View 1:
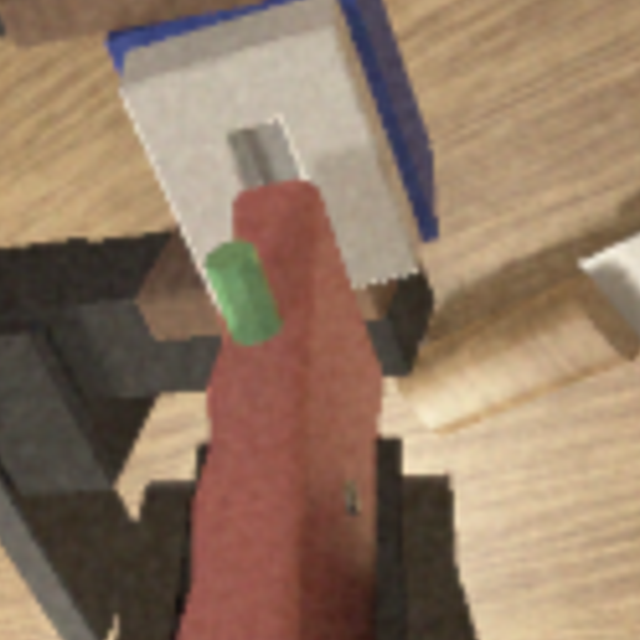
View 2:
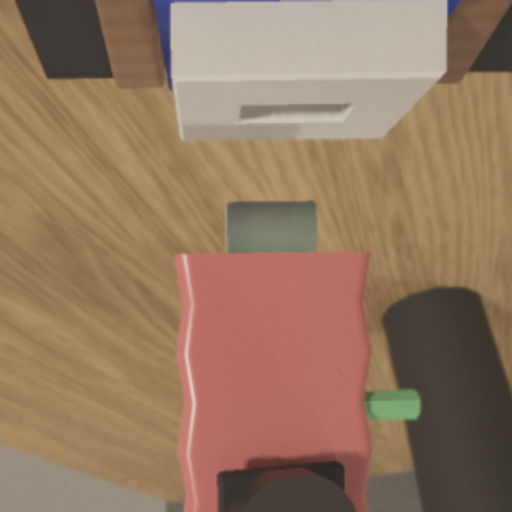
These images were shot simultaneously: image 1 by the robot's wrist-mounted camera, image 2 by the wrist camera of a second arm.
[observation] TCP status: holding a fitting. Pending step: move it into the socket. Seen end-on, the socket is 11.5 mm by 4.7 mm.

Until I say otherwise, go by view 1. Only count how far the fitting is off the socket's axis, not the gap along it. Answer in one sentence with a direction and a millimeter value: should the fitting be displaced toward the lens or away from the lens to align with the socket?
It should be displaced 1.2 mm toward the lens.

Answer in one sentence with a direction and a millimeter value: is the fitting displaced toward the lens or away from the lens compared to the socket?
It is displaced 1.2 mm away from the lens.

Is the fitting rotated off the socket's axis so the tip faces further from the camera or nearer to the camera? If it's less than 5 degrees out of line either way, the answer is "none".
none

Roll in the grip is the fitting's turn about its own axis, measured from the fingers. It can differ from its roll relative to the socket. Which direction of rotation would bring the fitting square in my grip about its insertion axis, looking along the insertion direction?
Clockwise

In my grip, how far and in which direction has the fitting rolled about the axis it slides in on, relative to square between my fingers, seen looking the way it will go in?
13° counterclockwise

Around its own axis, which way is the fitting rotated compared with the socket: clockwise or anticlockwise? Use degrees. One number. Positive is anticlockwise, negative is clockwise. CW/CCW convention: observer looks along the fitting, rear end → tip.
-2

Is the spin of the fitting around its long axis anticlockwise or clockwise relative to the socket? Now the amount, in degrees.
clockwise, 2 degrees

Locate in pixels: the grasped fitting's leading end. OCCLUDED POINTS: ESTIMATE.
(313, 257)

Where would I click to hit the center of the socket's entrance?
(274, 184)

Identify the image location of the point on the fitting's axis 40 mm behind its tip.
(294, 621)

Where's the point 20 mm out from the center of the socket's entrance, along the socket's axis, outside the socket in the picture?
(264, 324)

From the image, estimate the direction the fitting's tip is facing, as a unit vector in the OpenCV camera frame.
[-0.01, -0.67, 0.74]

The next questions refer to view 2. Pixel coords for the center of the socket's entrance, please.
(293, 113)

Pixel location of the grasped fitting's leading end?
(269, 204)

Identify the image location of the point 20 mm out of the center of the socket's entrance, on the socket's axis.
(294, 298)

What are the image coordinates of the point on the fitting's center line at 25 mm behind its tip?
(273, 421)

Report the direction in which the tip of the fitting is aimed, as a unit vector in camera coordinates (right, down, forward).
[-0.02, -1.00, -0.03]

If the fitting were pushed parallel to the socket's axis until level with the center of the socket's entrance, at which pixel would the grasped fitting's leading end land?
(269, 123)

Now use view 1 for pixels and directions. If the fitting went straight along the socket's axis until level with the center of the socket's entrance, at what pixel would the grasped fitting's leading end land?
(315, 197)
